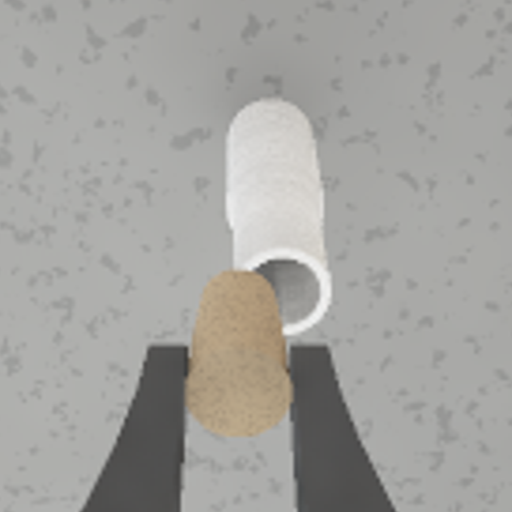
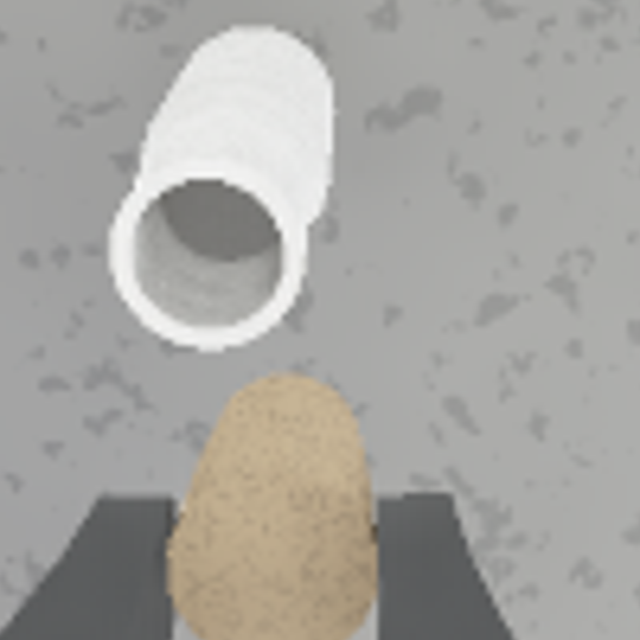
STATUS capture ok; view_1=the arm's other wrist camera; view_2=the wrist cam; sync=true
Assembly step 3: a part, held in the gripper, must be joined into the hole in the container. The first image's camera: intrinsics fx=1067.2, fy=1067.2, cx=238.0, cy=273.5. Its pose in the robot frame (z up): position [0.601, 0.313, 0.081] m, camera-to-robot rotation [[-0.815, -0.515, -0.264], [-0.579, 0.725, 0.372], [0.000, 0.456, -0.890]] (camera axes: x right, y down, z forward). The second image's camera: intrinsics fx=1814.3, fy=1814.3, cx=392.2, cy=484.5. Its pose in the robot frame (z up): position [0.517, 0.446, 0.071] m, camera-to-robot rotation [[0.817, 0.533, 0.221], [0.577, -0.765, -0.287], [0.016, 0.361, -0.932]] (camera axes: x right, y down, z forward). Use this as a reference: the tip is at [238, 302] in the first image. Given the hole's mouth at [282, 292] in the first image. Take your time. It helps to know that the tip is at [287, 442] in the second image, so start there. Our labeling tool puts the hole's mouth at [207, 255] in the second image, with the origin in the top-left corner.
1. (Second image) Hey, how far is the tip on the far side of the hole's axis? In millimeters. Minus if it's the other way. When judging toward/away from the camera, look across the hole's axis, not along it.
9.8

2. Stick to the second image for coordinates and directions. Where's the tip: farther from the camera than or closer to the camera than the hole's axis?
farther
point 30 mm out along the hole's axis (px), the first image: [287, 366]
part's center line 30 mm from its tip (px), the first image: [238, 390]
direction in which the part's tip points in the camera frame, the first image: [0.00, -0.46, 0.89]
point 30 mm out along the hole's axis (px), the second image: [182, 333]
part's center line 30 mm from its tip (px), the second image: [273, 566]
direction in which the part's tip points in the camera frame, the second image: [-0.02, -0.36, 0.93]
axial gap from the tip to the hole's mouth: 26.6 mm
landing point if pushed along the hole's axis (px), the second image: [296, 361]
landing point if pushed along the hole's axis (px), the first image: [238, 241]
